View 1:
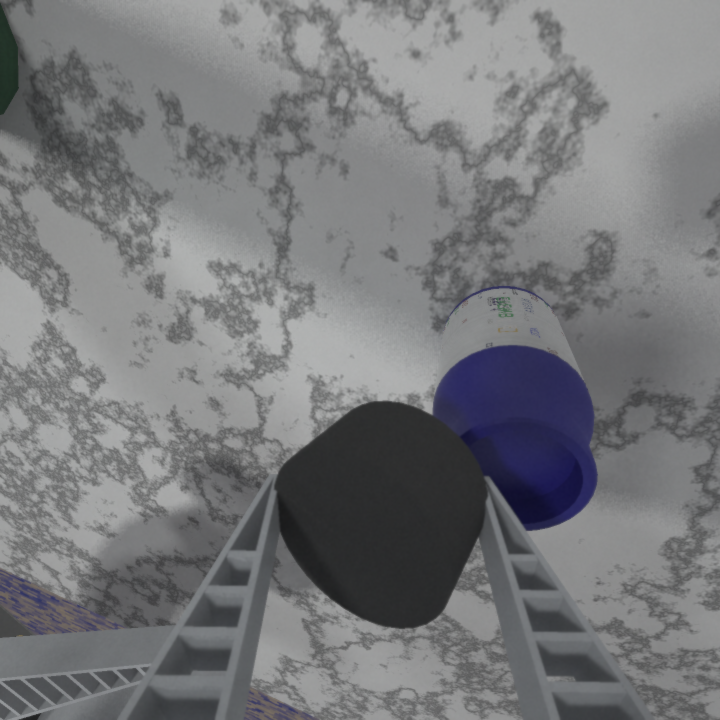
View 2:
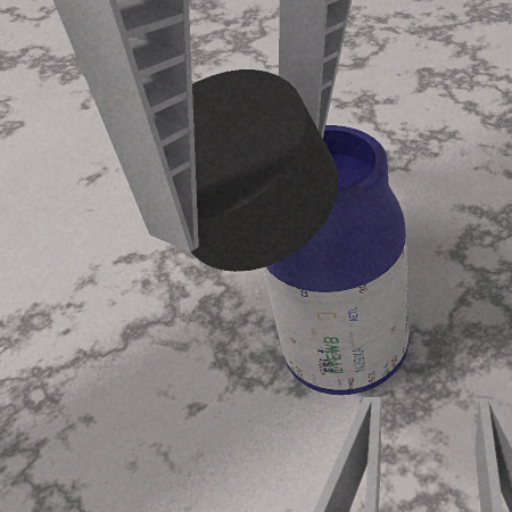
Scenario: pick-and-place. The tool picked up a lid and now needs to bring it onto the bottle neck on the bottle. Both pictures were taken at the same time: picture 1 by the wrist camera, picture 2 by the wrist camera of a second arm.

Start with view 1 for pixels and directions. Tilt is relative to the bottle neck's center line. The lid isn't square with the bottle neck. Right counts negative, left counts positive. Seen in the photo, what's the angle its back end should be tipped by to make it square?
-17.8°
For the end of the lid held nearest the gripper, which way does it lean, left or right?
left
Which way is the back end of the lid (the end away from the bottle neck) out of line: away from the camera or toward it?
Toward it
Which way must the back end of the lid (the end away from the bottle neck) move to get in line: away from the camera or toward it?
Away from the camera
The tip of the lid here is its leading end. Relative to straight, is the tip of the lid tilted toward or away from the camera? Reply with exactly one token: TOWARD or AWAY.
AWAY
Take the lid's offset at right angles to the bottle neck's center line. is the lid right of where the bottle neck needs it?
no
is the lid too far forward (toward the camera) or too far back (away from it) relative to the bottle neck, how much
too far forward, 4.3 mm
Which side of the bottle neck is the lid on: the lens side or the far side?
the lens side
